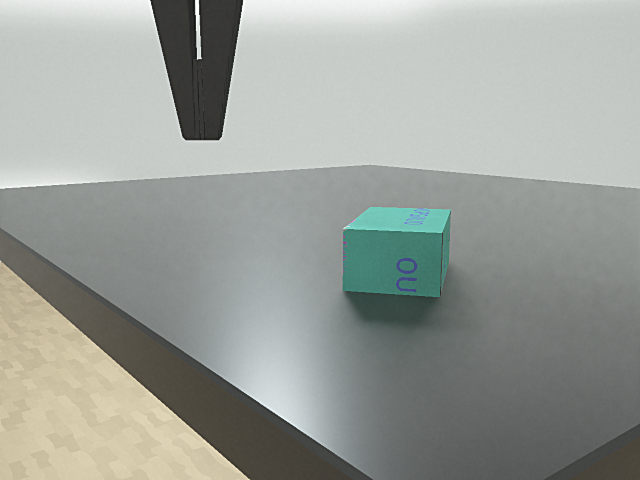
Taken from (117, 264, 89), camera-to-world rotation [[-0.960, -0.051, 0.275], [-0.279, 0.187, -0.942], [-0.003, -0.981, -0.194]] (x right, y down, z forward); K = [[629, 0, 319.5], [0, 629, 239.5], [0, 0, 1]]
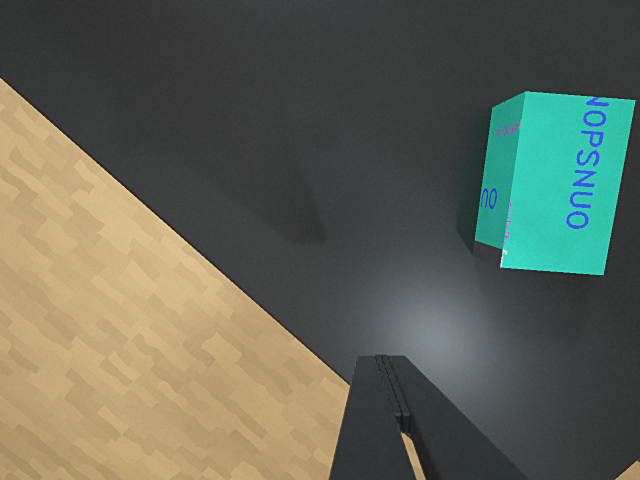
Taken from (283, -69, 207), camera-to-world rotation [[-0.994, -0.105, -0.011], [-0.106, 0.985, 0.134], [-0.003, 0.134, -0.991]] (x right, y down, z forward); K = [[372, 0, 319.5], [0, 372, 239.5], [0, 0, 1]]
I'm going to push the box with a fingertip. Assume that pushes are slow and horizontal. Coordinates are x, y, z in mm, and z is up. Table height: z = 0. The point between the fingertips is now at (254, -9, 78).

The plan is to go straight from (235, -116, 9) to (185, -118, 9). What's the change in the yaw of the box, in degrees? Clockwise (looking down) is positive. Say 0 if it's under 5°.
22
